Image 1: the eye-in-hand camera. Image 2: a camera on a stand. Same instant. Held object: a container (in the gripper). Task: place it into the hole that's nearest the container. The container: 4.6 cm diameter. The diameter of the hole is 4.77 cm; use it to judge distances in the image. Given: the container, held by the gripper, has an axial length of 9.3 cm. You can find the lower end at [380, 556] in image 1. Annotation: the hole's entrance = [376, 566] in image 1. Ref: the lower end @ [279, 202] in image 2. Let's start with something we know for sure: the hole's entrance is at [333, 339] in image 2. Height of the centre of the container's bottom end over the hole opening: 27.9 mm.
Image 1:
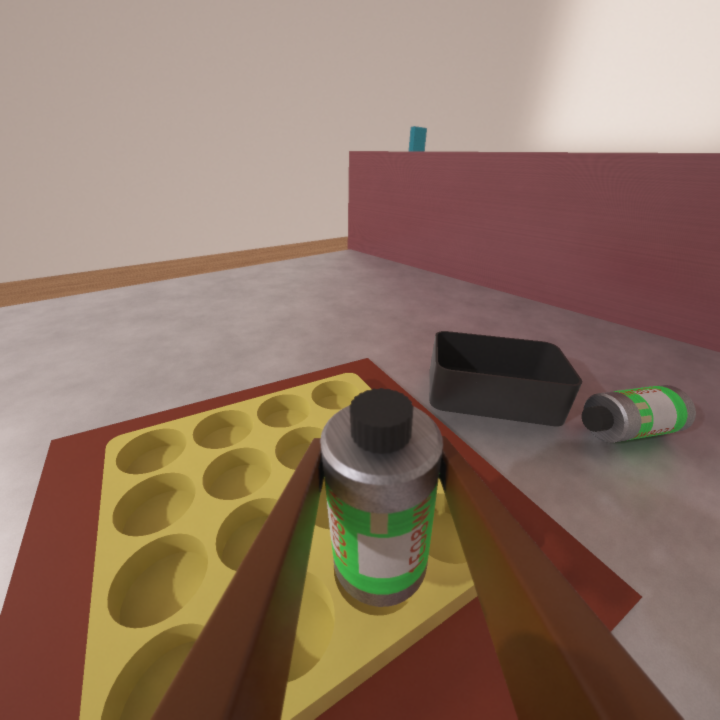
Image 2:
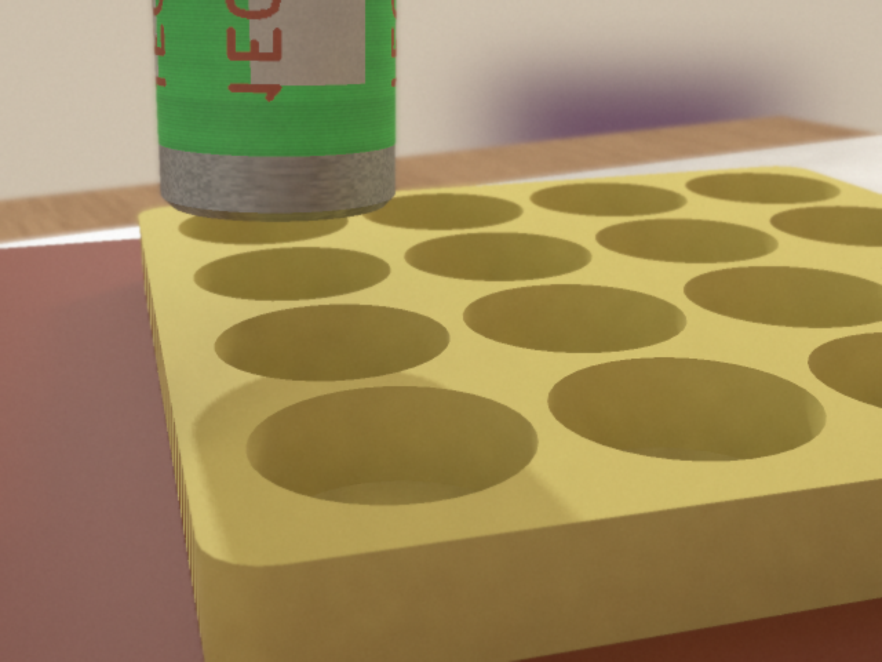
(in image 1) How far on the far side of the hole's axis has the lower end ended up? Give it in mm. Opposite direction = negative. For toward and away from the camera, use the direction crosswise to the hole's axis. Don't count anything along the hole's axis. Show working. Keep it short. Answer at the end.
Image 1: lower end at [380, 556], hole at [376, 566]
Image 2: lower end at [279, 202], hole at [333, 339]
Let g be the gap along the axis, d the offset away from image 1's camera, and s the offset to the right in image 1
s ≈ 1.5 mm
In image 1 it looks 4.5 mm out along the axis: 0.48 g + 0.88 d - 0.01 s = 4.5
In image 2 it looks 27.5 mm out along the axis: 0.95 g - 0.16 d - 0.28 s = 27.5
Solving: g = 27.7 mm, d = -10.0 mm
=> -10.0
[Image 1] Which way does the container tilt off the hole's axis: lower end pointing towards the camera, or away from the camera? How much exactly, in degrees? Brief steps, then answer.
If it were straight, the container would be seen about 30° from end-on
It's seen about 30° from end-on
Its top leans 30 - 30 = 0°
=> 0°
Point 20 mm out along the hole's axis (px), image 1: [378, 545]
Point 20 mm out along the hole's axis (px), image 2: [329, 243]
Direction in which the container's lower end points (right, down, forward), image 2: [-0.02, 0.97, 0.26]
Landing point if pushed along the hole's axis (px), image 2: [286, 335]
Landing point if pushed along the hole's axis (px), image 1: [376, 586]
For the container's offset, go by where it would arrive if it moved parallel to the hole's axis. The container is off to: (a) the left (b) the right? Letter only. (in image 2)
a
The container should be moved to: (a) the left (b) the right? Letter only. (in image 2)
b
